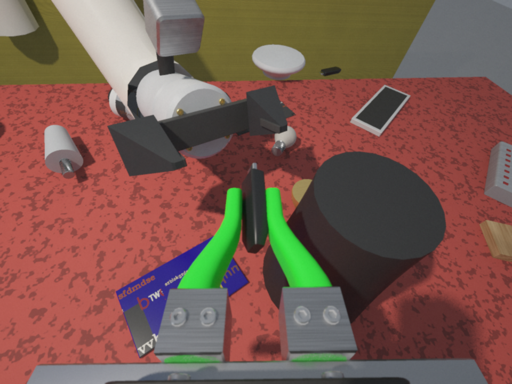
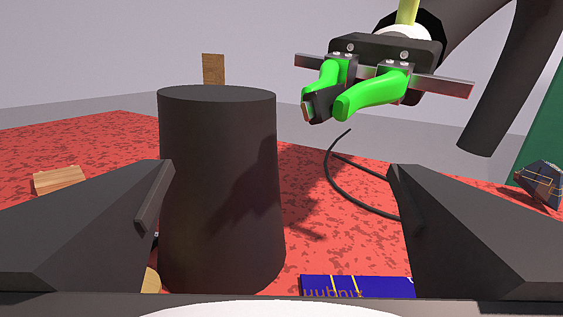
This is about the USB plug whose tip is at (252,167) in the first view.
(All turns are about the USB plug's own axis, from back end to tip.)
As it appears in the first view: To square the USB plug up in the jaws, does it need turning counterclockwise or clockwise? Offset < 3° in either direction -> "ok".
counterclockwise
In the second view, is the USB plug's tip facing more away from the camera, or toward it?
toward
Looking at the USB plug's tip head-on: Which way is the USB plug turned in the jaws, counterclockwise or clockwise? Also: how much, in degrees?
counterclockwise, 25.5°
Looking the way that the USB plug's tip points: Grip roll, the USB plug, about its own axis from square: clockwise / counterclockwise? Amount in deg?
clockwise, 25.5°
